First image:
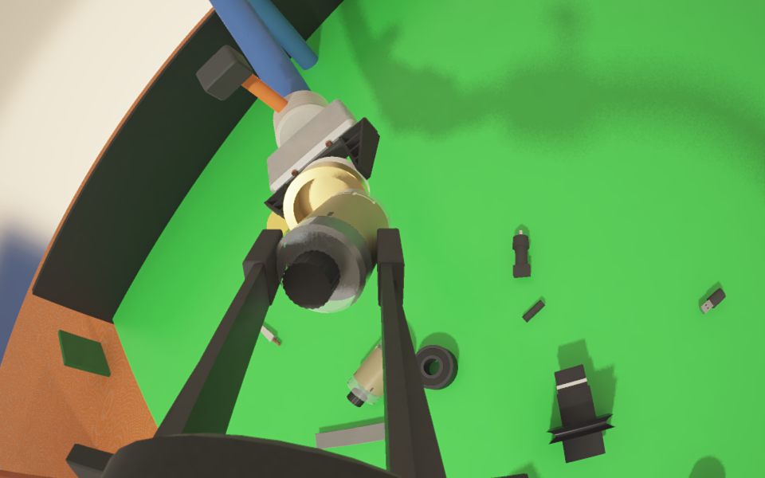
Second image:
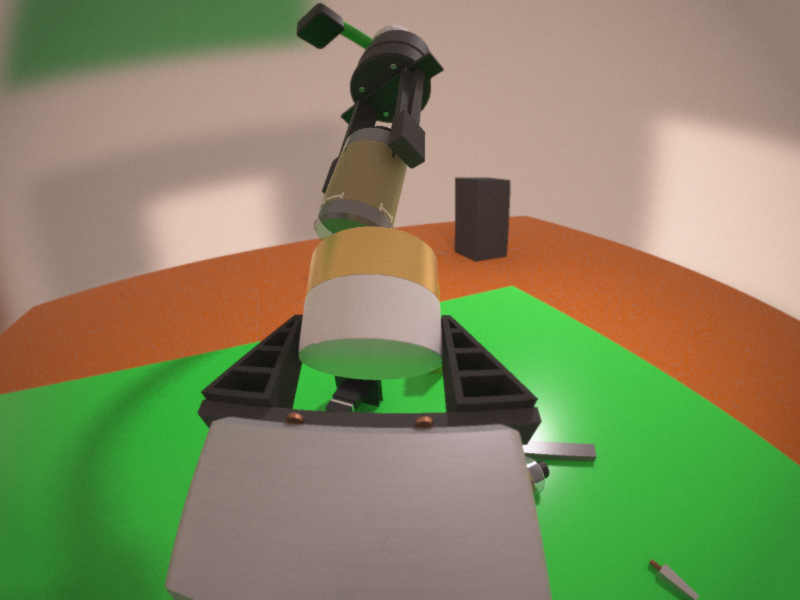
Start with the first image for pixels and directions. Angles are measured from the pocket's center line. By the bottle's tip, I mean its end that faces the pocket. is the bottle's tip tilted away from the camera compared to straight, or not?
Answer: no

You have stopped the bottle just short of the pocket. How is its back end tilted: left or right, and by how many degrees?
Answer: Left, 11°

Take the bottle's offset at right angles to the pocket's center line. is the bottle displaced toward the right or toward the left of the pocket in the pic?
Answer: toward the right

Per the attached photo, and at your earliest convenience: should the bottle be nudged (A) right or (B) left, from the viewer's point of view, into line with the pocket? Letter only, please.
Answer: B
